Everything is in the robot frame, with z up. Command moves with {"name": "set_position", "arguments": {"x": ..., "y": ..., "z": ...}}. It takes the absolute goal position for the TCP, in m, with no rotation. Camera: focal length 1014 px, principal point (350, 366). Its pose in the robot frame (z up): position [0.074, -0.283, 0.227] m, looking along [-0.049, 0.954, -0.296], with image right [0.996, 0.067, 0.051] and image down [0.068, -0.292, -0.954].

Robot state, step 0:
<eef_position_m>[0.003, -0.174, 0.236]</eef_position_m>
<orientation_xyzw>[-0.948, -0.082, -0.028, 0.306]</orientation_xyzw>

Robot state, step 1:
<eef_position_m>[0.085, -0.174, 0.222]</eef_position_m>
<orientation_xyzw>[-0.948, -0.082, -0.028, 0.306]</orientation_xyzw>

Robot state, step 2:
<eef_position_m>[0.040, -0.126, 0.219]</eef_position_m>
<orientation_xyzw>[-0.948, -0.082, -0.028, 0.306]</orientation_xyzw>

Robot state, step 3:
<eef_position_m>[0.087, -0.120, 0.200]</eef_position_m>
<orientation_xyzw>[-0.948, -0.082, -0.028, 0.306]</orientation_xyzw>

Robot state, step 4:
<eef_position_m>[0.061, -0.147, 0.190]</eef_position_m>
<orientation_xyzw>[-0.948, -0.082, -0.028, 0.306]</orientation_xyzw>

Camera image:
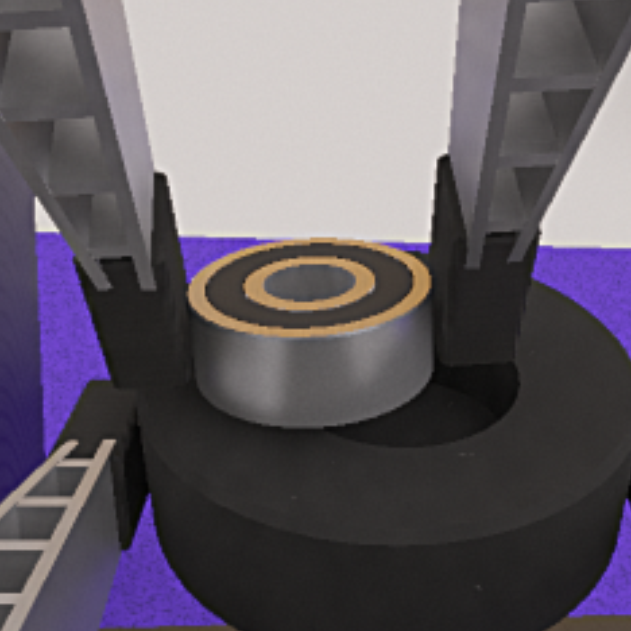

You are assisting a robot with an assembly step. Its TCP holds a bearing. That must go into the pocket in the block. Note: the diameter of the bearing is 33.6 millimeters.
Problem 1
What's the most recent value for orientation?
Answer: [-0.948, -0.082, -0.028, 0.306]

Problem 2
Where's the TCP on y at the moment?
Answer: -0.147 m

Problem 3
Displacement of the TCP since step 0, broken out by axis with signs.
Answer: [0.058, 0.027, -0.046]
